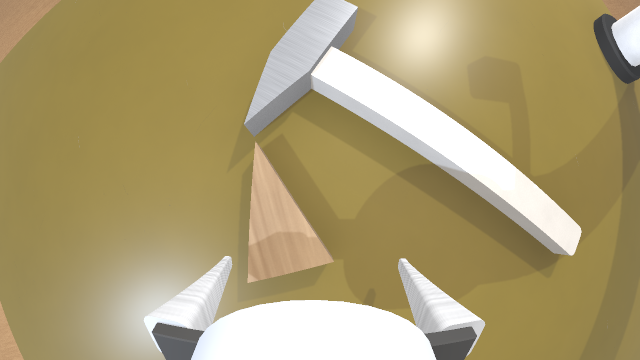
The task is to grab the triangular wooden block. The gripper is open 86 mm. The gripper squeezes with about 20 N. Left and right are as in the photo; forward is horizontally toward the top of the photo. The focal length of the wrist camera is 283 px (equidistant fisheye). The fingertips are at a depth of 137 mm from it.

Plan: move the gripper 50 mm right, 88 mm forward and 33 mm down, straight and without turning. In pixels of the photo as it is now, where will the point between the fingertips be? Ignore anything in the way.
[390, 116]

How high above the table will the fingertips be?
-13 mm

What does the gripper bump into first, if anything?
The triangular wooden block

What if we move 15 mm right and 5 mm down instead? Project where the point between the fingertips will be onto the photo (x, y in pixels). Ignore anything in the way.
[344, 262]
